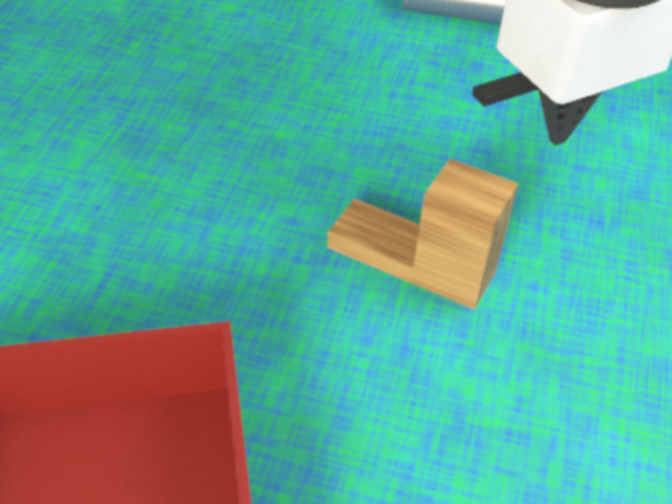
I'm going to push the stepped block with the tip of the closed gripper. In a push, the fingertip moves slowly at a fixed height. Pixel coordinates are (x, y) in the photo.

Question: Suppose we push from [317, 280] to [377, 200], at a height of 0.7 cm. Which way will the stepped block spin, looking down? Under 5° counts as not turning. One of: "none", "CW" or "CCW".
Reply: CW
